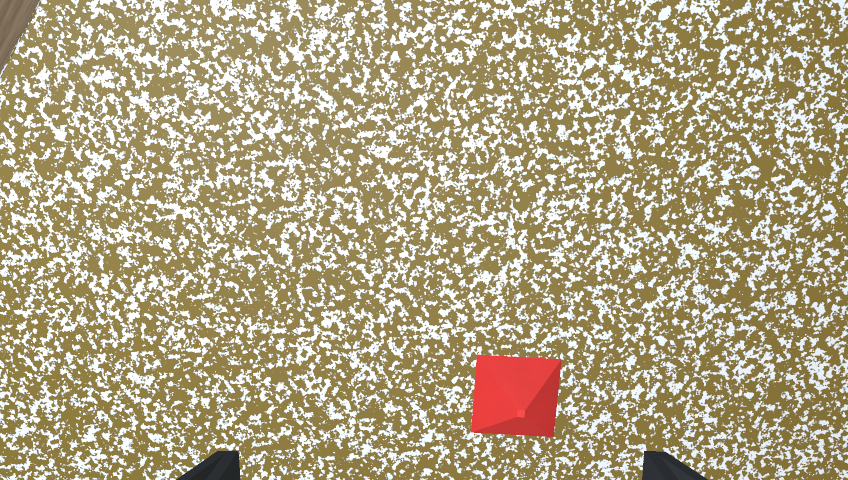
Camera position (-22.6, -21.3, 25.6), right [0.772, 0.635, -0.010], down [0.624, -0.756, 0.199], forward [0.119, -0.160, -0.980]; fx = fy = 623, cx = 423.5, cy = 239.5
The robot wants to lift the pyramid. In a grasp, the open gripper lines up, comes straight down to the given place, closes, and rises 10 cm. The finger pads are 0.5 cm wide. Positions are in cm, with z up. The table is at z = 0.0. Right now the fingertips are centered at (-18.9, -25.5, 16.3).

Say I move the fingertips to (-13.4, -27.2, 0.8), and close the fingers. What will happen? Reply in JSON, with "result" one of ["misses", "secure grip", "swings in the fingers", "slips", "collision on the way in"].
{"result": "misses"}

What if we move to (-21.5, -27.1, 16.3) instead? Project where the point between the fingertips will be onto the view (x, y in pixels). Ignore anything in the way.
(256, 438)

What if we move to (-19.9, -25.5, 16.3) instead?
(395, 431)

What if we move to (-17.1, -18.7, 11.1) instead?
(685, 178)
